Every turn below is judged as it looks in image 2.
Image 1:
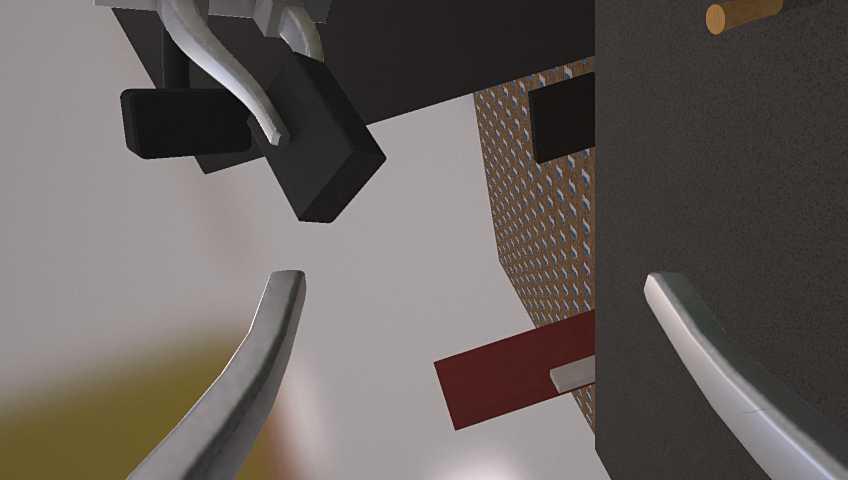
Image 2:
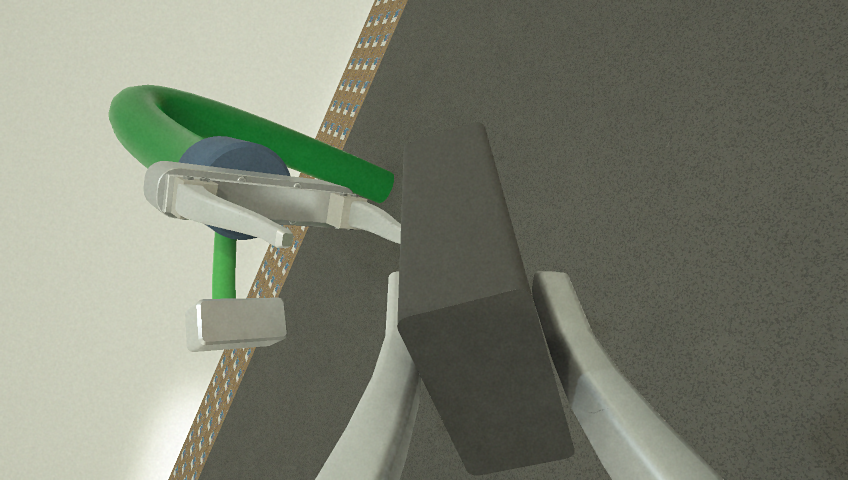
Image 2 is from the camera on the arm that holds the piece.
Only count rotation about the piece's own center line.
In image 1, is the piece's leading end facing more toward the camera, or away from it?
toward
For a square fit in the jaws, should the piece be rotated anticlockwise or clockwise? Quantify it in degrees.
clockwise, 19 degrees
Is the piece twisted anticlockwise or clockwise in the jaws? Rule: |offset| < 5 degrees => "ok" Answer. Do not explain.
anticlockwise
